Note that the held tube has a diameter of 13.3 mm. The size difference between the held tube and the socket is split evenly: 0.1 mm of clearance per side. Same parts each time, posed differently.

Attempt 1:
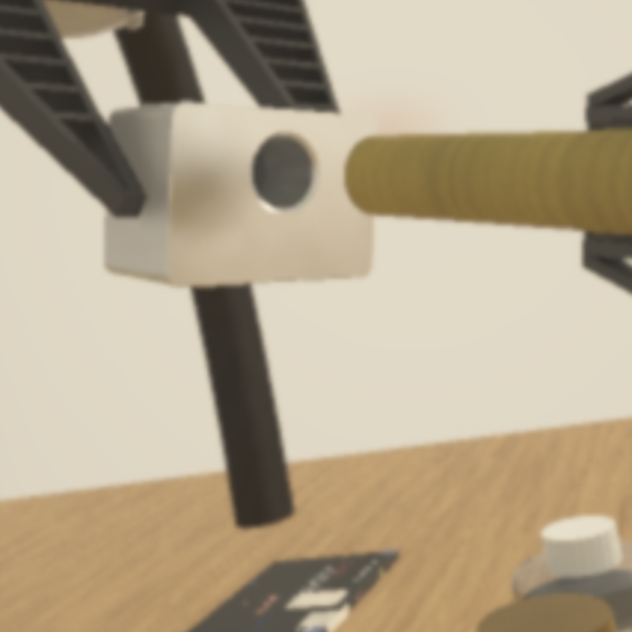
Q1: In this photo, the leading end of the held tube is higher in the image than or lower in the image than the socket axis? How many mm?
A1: 0.0 mm
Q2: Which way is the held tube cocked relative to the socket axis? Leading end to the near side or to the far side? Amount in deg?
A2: 0.0°
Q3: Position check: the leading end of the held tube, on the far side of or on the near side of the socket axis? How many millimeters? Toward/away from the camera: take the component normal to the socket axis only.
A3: 0.0 mm
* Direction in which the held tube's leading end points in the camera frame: [-0.65, 0.00, 0.76]

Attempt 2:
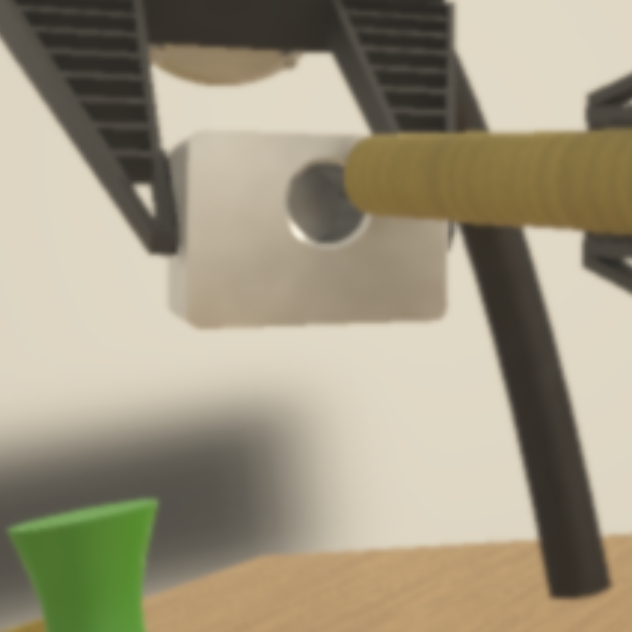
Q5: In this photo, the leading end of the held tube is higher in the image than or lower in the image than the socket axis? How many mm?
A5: 3.5 mm higher
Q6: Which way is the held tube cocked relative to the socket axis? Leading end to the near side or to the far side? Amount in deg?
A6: 20.1° to the near side
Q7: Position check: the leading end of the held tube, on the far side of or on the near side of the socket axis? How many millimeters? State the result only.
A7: 7.3 mm to the far side
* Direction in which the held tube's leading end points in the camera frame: [-0.65, 0.00, 0.76]

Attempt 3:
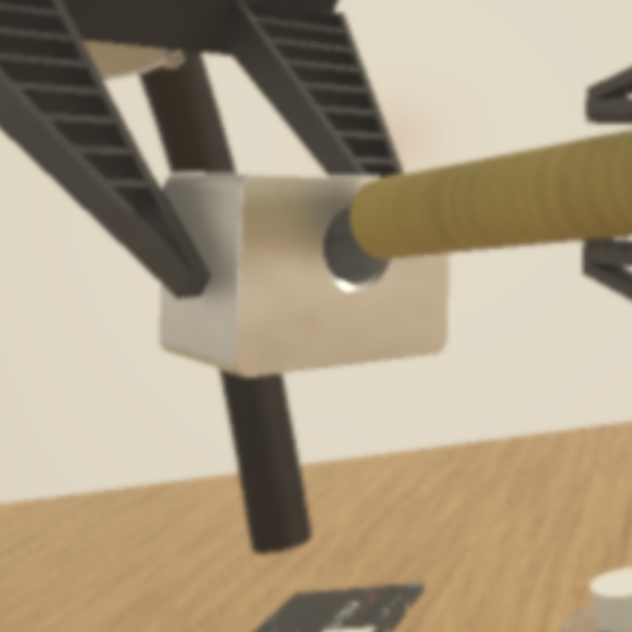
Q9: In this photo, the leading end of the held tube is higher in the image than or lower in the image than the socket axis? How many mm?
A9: 4.8 mm higher
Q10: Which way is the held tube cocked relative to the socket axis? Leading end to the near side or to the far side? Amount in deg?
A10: 2.5° to the far side
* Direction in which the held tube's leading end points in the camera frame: [-0.62, 0.13, 0.77]

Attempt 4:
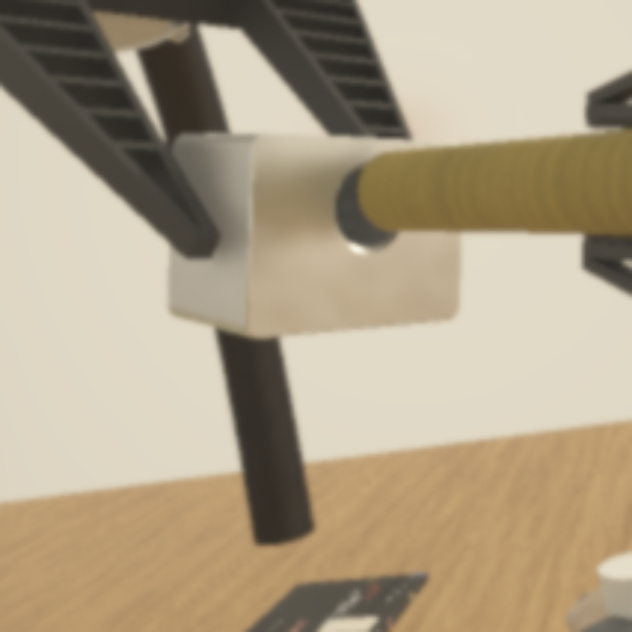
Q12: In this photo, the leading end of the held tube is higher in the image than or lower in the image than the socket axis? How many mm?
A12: 3.0 mm higher
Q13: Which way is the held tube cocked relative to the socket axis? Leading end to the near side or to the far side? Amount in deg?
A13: 4.3° to the far side
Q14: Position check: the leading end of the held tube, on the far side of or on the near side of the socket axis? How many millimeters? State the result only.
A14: 2.2 mm to the far side
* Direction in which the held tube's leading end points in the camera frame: [-0.59, 0.05, 0.81]

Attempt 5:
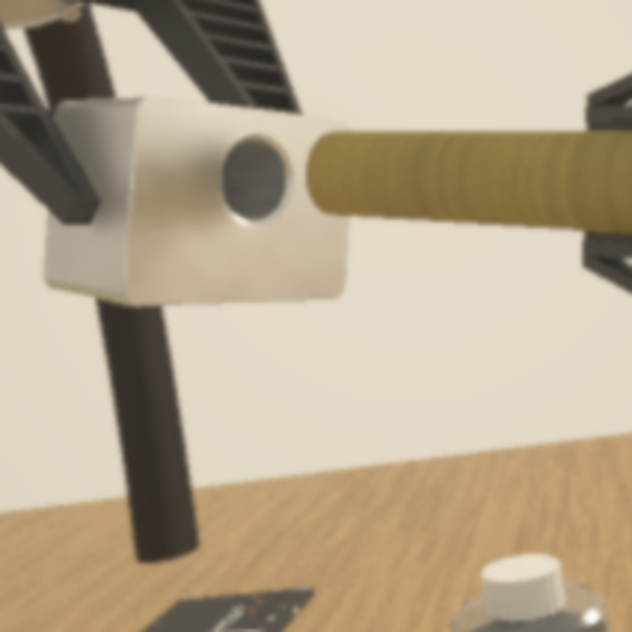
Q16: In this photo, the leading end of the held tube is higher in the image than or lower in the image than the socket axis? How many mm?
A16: 1.5 mm higher
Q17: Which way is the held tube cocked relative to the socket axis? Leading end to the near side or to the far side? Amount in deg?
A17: 6.8° to the near side
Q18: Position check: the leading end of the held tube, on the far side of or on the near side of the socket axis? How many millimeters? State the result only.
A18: 3.9 mm to the far side
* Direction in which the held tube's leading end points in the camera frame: [-0.79, -0.01, 0.61]
